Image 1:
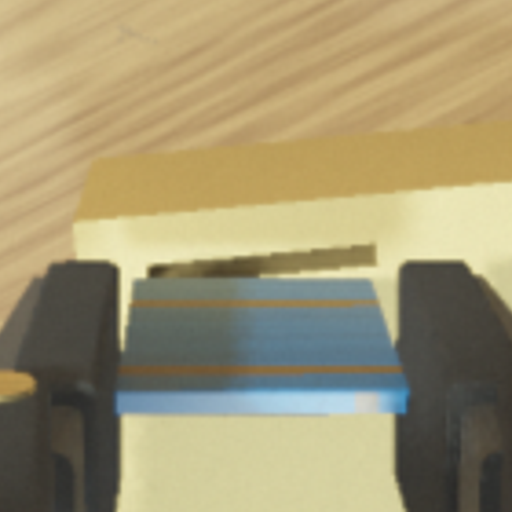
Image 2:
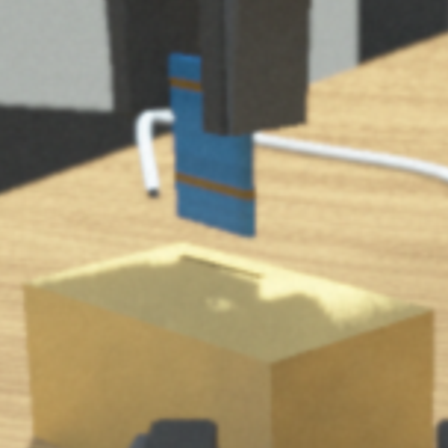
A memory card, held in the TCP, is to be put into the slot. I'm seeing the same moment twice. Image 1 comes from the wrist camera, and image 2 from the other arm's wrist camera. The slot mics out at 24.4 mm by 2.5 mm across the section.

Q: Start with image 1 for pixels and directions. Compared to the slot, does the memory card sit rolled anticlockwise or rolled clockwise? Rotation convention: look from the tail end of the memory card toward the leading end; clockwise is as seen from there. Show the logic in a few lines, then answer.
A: Across its leading end, its midline runs from (132, 288) to (370, 287)
Matched to the slot, that would run from (133, 298) to (370, 276)
So it's rolled about 5° clockwise
=> clockwise

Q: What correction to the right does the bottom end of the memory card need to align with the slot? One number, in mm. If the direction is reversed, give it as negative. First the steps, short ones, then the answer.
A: Leading end at (251, 287), slot at (261, 265)
Gap along the axis ≈ 7.4 mm
Pushed straight in, it lands at (250, 267)
Its miss has a component of 11.8 px to the left
Scale that way ≈ 9.49 px/mm
Offset = 11.8 / 9.49 = 1.2 mm
=> +1.2
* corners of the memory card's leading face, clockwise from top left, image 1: (132, 278), (371, 277), (370, 297), (133, 298)
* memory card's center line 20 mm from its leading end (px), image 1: (257, 354)
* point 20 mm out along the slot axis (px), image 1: (268, 325)
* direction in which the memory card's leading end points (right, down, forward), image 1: [-0.01, -0.22, 0.98]
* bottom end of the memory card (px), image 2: (215, 227)
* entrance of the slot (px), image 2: (220, 265)
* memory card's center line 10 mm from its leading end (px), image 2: (213, 176)
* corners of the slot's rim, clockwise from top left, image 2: (175, 256), (185, 253), (268, 276), (258, 278)
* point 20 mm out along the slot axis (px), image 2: (217, 164)
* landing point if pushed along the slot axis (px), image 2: (216, 264)

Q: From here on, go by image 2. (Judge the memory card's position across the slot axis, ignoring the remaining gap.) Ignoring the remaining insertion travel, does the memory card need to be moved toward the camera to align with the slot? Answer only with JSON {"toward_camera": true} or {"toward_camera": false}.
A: {"toward_camera": true}

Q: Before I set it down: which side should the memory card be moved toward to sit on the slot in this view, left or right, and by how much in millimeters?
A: Right, 0.9 millimeters
